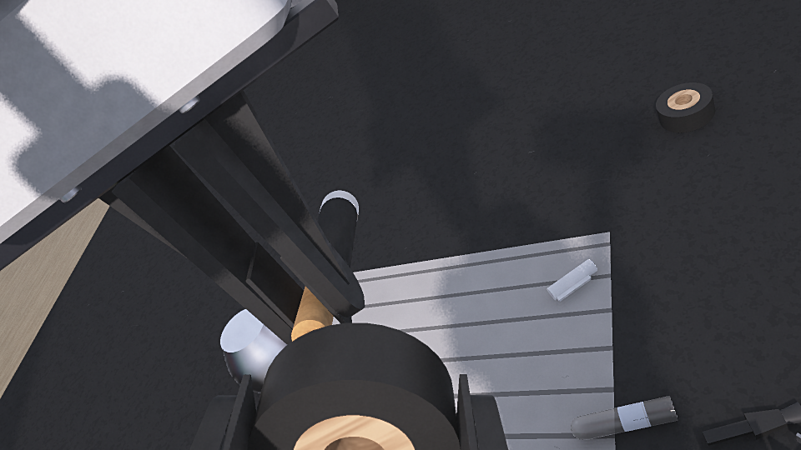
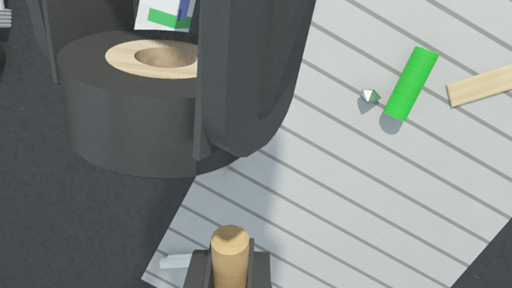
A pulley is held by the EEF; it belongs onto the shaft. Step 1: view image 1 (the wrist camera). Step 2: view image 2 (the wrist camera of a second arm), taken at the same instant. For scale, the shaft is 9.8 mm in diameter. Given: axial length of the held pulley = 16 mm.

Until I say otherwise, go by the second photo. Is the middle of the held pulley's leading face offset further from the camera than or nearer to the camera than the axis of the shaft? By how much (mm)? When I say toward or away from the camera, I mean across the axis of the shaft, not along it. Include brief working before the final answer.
The second photo: leading end at (165, 128), shaft at (229, 236)
The first photo: leading end at (358, 395), shaft at (310, 339)
Let g be the gap along the axis, d the offset away from the second photo's camera, and s the offset to the right in the second photo
s ≈ -12.7 mm
In the second photo it looks 23.6 mm out along the axis: 0.63 g + 0.77 d + 0.07 s = 23.6
In the first photo it looks 12.3 mm across the axis (right is positive): 0.87 d - 0.5 s = 12.3
Solving: g = 30.5 mm, d = 6.8 mm
Final answer: 6.8 mm further
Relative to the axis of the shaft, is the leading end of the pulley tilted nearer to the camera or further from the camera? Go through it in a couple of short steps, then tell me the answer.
If it were straight, the pulley would be seen about 55° from end-on
It's seen about 61° from end-on
Its tail end leans 61 - 55 = 6° further from the camera, so its leading end points nearer to the camera
Final answer: nearer
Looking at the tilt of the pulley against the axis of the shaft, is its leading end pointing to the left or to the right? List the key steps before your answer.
Leading end at (165, 128)
10 mm back along its center line: (165, 86)
If it were straight, that would be at (159, 88)
The difference has a component of 6.0 px to the right
At about 4.99 px/mm, that's 6.0 / 4.99 = 1.2 mm
Its tail end leans asin(1.2 / 10) = 7° that way, so its leading end points to the left
Final answer: left
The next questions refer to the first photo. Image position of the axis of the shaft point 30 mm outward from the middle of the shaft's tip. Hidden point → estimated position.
(293, 412)
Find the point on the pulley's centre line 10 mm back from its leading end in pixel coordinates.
(356, 433)
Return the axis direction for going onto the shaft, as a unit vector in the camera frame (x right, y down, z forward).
[-0.02, -0.34, 0.94]
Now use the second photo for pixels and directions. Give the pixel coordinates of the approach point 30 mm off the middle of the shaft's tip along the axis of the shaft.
(227, 144)
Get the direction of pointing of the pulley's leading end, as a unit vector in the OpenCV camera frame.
[-0.12, 0.86, 0.50]
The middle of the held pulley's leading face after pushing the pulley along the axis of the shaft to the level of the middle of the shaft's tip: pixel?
(179, 222)
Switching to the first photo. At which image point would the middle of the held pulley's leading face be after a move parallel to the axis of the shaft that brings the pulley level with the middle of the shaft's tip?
(364, 323)
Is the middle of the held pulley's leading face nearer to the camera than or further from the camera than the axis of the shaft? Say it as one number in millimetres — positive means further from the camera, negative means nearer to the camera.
-6.6
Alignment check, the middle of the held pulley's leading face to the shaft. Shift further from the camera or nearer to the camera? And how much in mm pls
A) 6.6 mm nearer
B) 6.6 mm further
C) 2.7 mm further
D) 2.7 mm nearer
B
